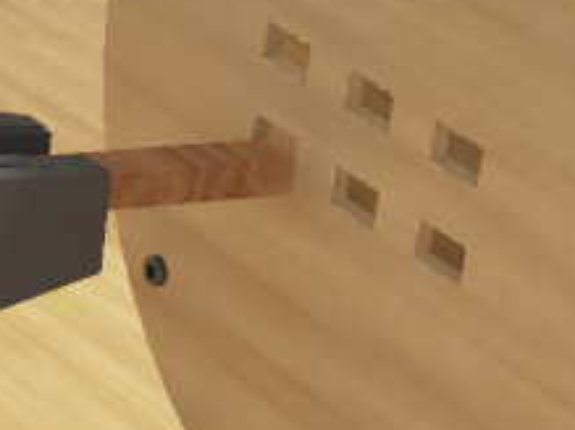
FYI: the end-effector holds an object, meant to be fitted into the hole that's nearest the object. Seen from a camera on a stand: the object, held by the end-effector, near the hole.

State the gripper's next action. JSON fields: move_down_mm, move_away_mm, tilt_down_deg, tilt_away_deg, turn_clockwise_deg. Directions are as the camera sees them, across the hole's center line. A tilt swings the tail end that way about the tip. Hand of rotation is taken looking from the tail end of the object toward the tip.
{"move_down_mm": -2.6, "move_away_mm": 0.6, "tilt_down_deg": 6, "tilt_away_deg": -4, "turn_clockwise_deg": 5}

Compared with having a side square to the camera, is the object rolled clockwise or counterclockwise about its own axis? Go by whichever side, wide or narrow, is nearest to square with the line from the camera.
clockwise

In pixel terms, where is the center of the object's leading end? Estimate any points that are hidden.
(276, 166)

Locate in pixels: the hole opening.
(273, 145)

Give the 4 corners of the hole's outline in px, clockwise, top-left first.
(255, 114), (296, 140), (291, 176), (251, 150)

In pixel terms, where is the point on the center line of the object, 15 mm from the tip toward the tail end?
(170, 175)

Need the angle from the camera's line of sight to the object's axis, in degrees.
57.9

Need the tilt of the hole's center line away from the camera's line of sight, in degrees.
53.8

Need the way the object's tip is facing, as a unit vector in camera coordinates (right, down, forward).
[0.88, -0.08, 0.48]

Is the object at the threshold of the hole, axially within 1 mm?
yes

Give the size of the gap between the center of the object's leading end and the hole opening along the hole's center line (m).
0.0007

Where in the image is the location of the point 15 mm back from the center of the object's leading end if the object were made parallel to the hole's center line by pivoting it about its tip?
(176, 186)

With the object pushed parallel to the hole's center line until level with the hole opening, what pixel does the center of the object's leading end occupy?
(280, 165)
